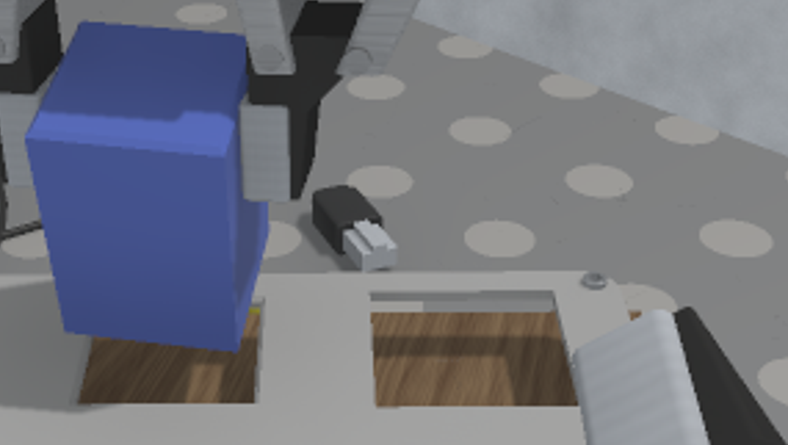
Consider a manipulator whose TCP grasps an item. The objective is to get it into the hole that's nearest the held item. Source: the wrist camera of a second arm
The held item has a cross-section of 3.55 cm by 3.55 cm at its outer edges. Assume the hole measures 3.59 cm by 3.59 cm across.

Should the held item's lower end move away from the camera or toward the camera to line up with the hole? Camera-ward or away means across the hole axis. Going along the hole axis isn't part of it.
Toward
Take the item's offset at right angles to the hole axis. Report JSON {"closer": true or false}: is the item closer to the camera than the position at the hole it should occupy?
{"closer": false}
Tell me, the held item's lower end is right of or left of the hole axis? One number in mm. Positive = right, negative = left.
1.0
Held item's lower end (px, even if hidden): x=171, y=284
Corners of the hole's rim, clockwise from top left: x=99, y=299, x=260, y=298, x=253, y=400, x=74, y=401
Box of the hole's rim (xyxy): [74, 298, 260, 401]
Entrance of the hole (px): x=172, y=347
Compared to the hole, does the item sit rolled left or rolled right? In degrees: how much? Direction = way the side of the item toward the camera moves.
Left, 8.6°
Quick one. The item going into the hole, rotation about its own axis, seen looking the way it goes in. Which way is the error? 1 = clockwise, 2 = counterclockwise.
1
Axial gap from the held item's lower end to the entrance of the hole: 10.8 mm
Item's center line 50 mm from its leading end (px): x=148, y=89
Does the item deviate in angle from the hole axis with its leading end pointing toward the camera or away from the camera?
Away
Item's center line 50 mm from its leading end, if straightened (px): x=150, y=62
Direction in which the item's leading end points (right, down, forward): [0.01, 0.67, 0.74]
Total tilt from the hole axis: 11.1°
